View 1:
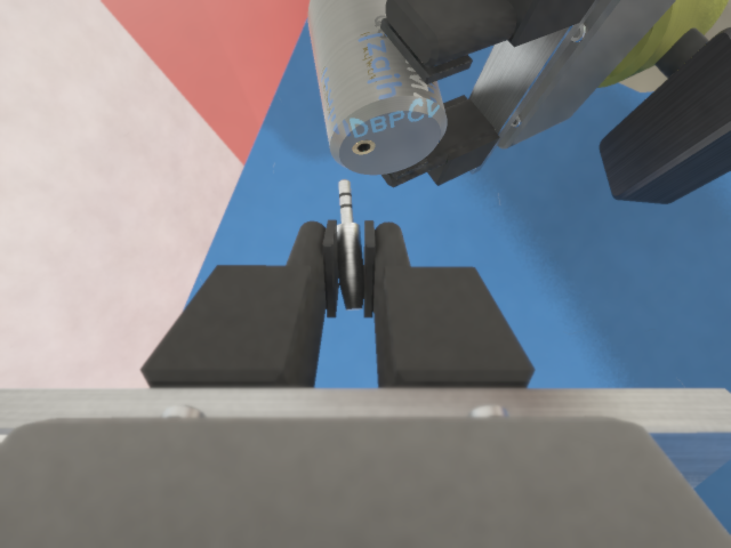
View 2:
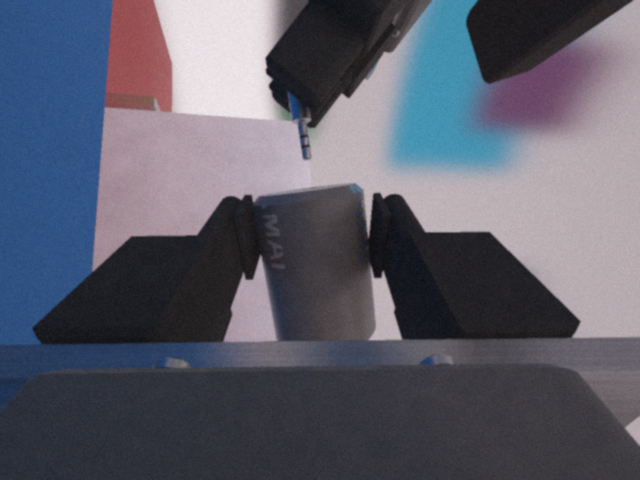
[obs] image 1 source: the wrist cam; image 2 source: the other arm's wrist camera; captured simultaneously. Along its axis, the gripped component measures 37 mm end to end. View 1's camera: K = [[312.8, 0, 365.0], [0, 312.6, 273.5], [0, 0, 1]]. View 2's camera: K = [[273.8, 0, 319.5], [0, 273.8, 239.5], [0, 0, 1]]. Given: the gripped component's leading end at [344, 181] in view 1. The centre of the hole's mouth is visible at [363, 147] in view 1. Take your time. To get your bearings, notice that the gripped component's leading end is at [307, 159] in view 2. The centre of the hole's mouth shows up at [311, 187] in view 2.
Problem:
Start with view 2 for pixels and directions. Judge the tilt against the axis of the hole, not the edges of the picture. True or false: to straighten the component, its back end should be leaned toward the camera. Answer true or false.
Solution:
true
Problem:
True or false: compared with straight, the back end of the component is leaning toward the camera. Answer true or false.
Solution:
false
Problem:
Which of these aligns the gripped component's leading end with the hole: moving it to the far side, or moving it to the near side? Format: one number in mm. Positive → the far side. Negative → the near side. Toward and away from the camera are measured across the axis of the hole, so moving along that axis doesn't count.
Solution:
-8
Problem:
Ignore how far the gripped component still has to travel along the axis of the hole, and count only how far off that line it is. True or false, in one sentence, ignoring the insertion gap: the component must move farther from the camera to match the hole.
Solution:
False, it must not move farther from the camera.
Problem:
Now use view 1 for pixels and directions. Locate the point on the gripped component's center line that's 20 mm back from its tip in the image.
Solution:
[349, 247]
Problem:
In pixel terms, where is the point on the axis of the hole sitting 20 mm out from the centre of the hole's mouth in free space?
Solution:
[375, 209]
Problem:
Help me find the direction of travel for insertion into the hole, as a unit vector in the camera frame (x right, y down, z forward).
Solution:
[-0.18, -0.97, 0.19]
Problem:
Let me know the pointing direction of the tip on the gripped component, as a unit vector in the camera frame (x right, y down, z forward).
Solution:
[-0.08, -0.98, 0.18]
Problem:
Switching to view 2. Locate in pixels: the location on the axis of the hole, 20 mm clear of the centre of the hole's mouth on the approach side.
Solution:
[303, 128]
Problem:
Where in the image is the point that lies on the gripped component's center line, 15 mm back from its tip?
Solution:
[301, 118]
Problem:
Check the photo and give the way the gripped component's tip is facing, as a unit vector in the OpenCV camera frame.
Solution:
[0.15, 0.98, 0.13]
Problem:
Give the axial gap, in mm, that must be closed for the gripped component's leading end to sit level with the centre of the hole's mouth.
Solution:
10 mm
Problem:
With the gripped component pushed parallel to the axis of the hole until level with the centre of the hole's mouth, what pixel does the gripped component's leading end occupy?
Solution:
[311, 187]
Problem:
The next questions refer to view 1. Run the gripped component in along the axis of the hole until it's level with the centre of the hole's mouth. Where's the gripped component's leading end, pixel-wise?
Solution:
[338, 150]
